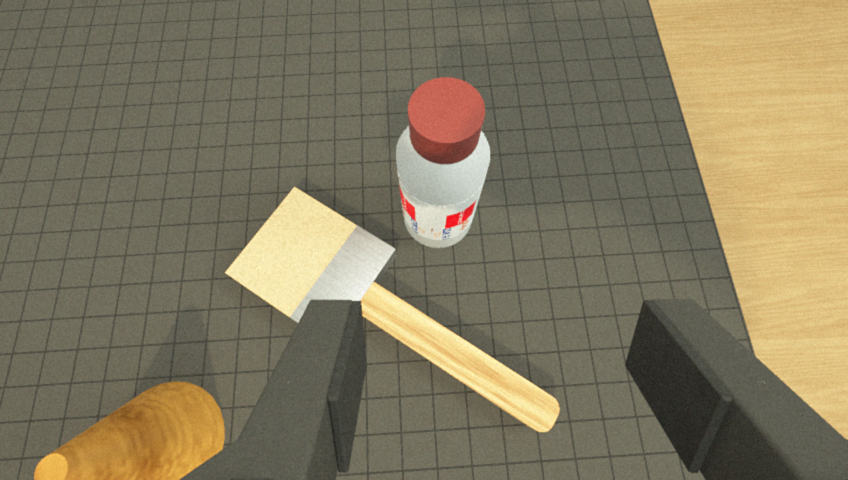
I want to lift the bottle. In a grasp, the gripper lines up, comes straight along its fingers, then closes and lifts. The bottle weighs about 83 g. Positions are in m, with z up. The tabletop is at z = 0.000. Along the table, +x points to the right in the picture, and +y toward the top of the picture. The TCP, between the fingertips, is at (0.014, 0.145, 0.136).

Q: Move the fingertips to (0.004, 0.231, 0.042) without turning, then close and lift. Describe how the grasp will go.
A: It's held firmly, and lifts cleanly.

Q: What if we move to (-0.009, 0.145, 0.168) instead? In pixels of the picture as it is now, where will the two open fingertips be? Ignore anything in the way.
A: (187, 313) and (581, 313)

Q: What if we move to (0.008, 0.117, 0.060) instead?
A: (374, 428) and (534, 429)

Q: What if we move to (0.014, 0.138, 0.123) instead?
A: (370, 366) and (612, 366)

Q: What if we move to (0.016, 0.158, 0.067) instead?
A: (395, 316) and (549, 316)

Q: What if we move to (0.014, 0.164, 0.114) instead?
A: (377, 274) and (587, 274)

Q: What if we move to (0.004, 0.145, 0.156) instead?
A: (295, 322) and (630, 322)

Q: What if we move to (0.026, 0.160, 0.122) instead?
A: (417, 281) and (643, 281)

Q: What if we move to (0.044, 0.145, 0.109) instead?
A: (481, 342) and (692, 342)
